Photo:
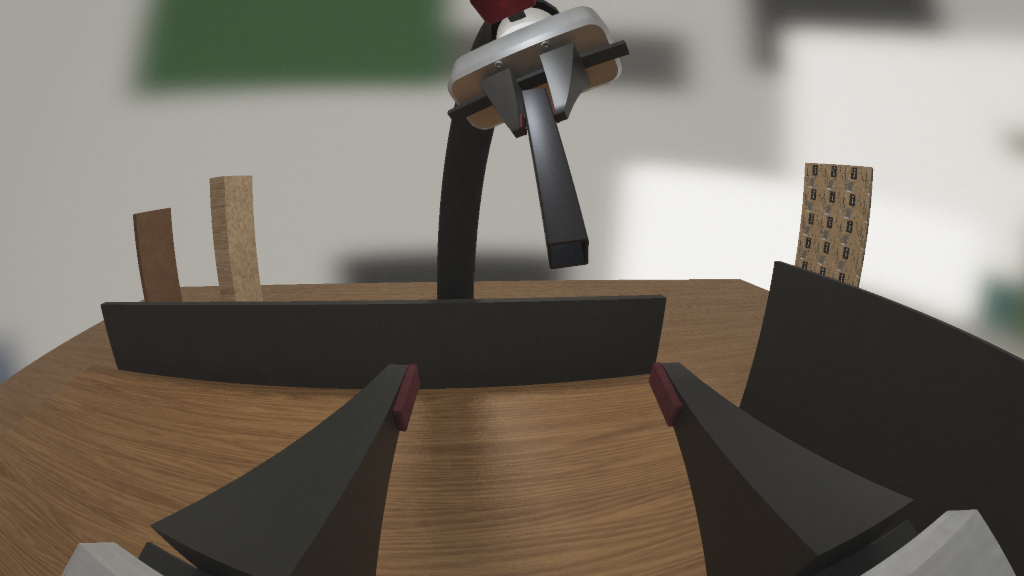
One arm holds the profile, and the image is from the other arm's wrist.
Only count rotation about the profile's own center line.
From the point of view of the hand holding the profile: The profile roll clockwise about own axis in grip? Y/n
No

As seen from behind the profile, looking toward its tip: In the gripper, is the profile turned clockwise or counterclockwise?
Counterclockwise

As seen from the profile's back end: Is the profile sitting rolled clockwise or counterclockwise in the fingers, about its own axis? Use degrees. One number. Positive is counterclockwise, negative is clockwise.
18
